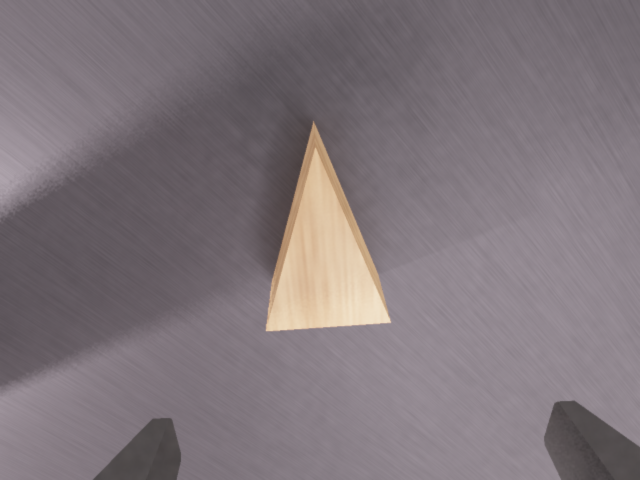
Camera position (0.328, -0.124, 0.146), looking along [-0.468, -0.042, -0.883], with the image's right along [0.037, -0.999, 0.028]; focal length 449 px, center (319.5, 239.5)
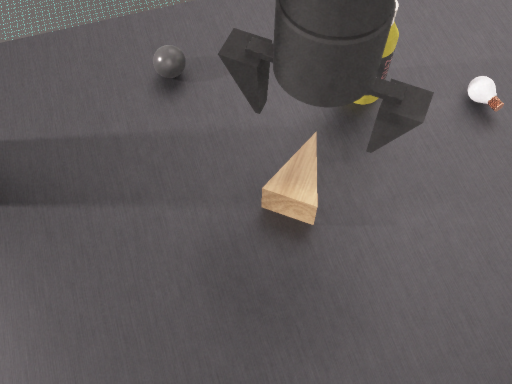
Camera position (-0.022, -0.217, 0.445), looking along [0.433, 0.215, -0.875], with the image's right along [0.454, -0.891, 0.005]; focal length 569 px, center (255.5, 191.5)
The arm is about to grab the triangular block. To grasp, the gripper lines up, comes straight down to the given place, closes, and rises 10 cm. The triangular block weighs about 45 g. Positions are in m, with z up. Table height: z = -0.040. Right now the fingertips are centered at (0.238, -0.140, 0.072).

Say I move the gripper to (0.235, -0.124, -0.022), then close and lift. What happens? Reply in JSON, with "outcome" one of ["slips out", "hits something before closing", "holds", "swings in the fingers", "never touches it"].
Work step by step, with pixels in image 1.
Open fingertips: (196, 253) and (406, 245)
Their height above the table: 0.018 m
Way in: clear.
The fingers overlap it by 0.019 m from their tips.
Width at the pads: 0.040 m
Once gripped, the pads press on it about 20° from head-on.
Weight: about 45 g
Center of mass: (323, 251), 0.001 m horizontally from the middle of where it's gripped
The pads can hold that.
Answer: {"outcome": "holds"}
